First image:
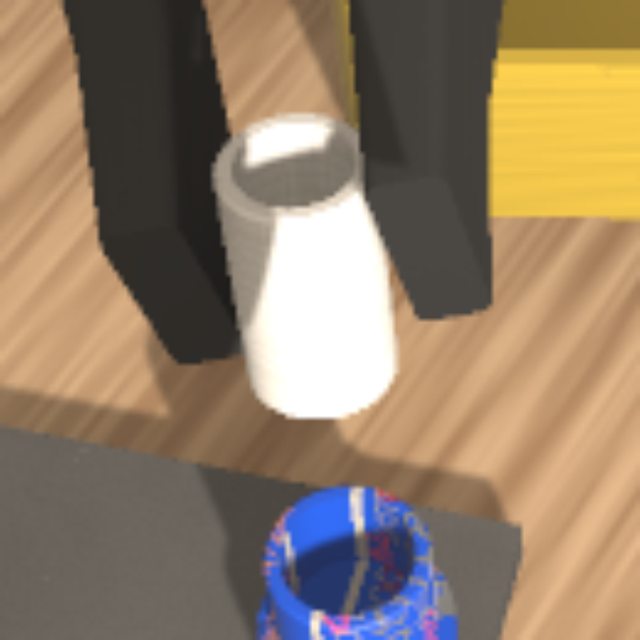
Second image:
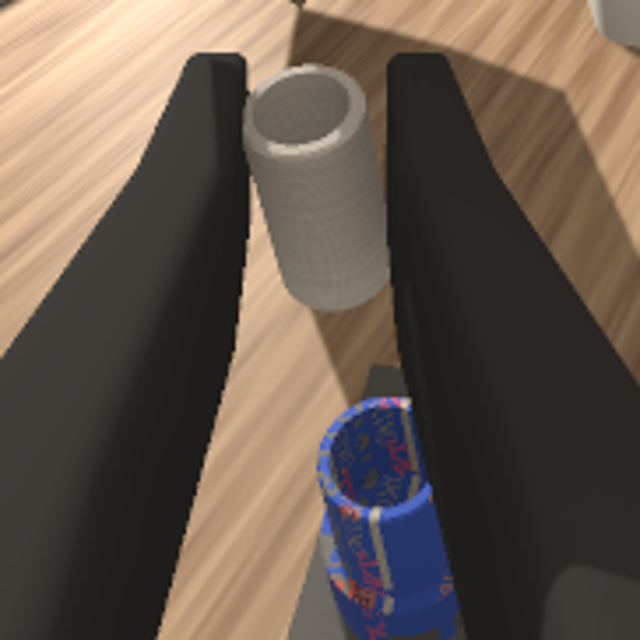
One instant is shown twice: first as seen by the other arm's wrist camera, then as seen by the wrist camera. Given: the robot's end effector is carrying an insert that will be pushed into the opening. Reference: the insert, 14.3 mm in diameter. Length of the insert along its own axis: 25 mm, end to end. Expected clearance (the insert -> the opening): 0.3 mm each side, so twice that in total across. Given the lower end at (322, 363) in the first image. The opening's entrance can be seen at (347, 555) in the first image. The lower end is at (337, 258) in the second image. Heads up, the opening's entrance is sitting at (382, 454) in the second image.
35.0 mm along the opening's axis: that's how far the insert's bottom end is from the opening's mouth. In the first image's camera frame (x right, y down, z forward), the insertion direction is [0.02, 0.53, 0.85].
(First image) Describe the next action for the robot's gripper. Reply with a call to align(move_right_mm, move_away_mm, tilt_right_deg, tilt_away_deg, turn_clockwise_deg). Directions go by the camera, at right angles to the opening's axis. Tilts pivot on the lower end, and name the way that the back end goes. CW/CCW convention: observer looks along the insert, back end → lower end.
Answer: align(-0.3, -0.7, 0, -8, 0)
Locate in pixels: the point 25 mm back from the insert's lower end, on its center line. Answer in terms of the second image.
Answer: (301, 108)
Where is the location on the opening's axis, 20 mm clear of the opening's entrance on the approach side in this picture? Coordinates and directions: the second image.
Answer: (359, 344)
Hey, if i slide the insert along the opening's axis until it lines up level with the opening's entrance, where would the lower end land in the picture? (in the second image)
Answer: (380, 459)
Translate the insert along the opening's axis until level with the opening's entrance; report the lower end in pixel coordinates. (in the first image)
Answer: (349, 549)
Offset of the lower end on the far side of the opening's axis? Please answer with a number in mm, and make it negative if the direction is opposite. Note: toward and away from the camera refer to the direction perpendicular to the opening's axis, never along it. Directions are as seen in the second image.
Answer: -1
